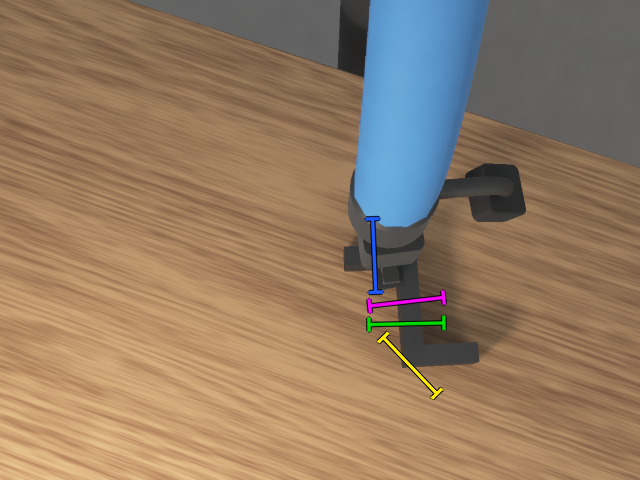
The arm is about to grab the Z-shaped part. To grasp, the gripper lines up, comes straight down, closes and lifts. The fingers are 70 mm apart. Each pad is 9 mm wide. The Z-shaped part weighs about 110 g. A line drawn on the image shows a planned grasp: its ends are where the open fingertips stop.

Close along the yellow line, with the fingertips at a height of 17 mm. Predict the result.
It slips out as the fingers close.

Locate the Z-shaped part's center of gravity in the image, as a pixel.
(408, 305)
